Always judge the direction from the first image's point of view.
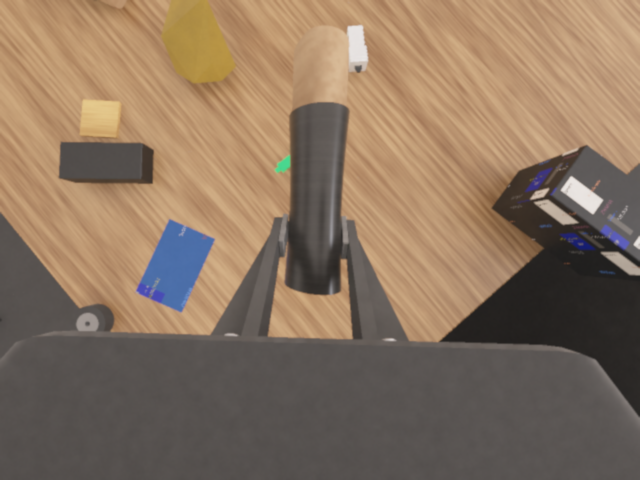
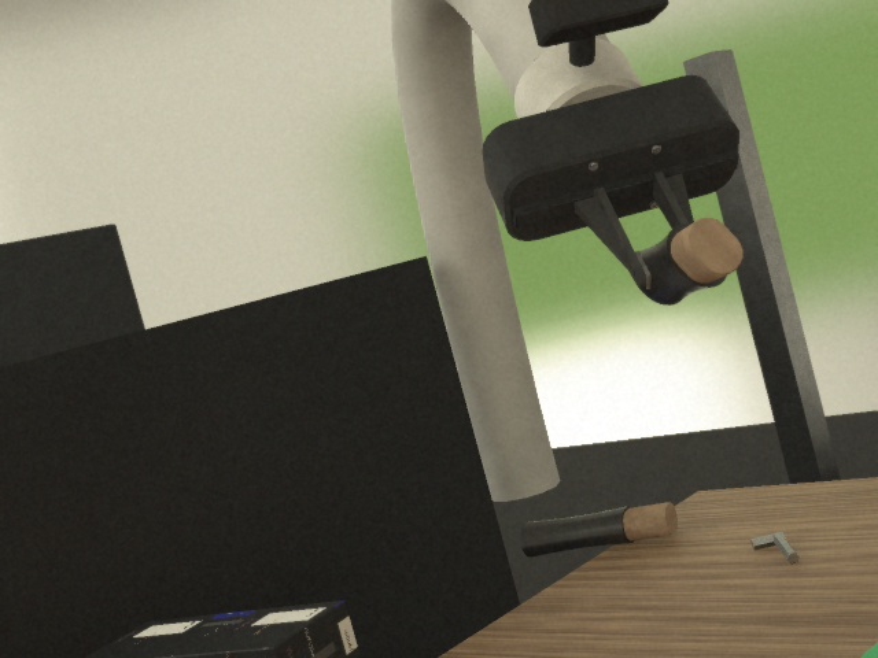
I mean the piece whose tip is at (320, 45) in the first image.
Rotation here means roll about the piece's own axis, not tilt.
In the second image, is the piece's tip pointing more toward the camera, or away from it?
Toward
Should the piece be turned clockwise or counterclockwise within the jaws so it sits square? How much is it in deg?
27° counterclockwise
